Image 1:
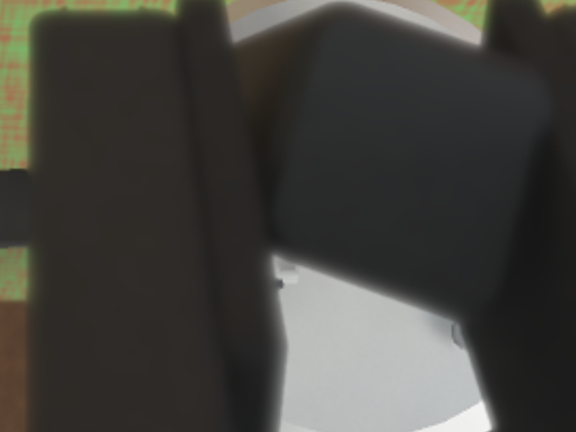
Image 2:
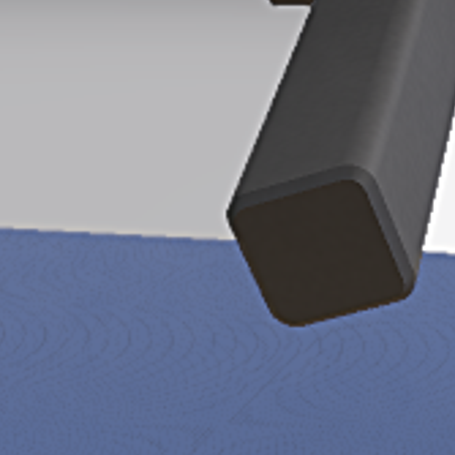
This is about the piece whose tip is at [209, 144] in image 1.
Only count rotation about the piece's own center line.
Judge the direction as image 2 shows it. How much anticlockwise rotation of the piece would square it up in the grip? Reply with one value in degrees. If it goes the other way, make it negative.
-19
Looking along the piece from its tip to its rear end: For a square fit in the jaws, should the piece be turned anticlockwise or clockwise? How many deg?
clockwise, 19°
